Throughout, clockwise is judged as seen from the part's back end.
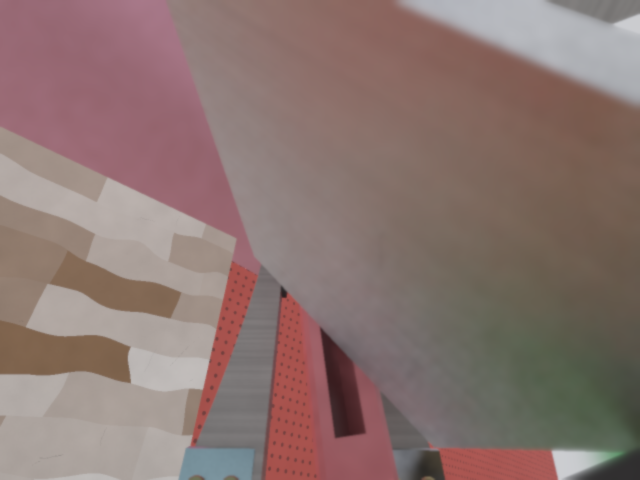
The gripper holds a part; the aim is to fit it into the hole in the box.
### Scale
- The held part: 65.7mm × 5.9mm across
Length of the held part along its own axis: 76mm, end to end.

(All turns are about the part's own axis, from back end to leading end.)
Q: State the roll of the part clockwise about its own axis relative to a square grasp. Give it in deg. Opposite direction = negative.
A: -24
